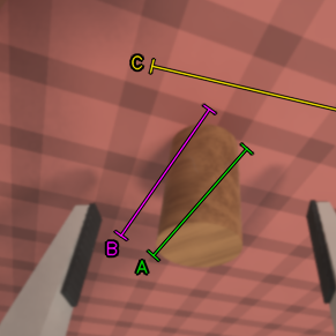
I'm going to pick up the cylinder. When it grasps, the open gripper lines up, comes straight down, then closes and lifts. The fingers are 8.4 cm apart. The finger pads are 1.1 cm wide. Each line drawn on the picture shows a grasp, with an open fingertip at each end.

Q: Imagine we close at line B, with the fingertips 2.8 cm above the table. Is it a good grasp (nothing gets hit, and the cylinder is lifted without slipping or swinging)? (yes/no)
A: no
